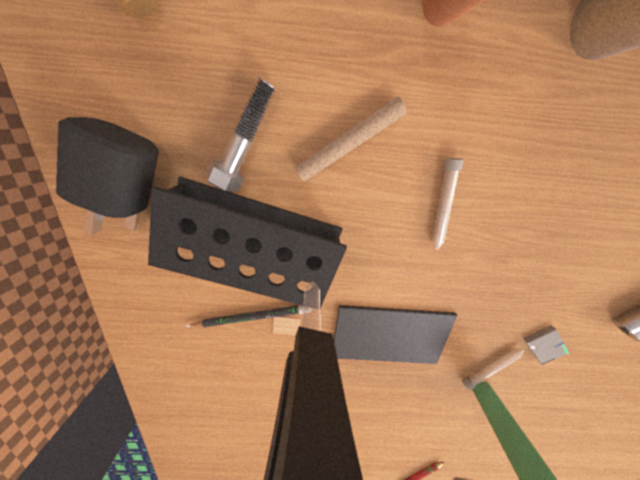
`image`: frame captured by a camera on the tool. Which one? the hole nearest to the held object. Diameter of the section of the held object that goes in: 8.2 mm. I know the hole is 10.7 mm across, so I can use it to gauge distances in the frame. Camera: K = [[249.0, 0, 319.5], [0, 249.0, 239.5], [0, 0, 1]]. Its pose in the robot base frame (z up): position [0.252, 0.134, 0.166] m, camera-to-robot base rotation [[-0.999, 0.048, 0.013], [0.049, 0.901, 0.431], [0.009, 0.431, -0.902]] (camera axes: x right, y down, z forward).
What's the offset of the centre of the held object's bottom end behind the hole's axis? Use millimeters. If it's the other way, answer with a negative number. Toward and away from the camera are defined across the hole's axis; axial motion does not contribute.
+0.9
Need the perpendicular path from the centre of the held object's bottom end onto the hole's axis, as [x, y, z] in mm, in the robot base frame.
[-0.8, -0.9, 0.0]
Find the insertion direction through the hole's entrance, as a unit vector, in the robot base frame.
[0.00, 0.00, -1.00]
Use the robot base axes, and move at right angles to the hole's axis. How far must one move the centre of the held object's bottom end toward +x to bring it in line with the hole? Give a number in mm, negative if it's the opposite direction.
-0.8
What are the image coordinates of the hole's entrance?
(314, 263)
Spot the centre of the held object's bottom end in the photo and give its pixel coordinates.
(312, 283)
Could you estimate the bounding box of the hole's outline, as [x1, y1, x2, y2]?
[305, 255, 322, 270]
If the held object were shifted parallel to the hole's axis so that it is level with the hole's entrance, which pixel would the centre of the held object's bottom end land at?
(313, 264)
